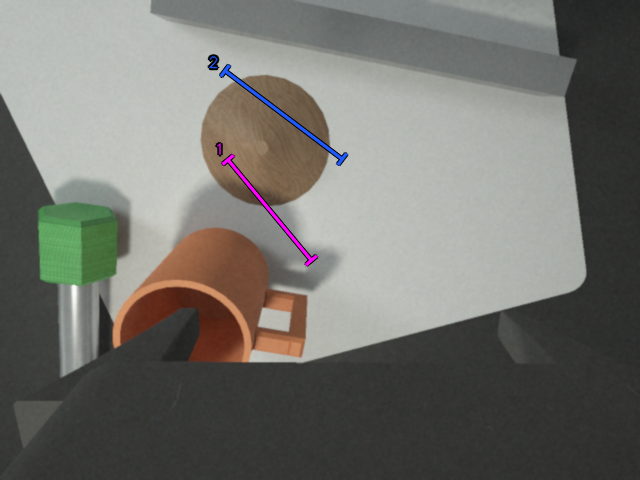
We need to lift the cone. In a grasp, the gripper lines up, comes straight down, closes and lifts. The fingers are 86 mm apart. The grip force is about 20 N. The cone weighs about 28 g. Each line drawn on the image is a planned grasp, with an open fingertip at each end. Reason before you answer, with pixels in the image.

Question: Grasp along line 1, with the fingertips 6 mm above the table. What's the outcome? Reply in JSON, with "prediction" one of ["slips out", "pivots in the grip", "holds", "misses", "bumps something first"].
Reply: Open fingertips: (228, 159) and (311, 260)
Way in: a finger hits the cone at (230, 157).
Answer: {"prediction": "bumps something first"}
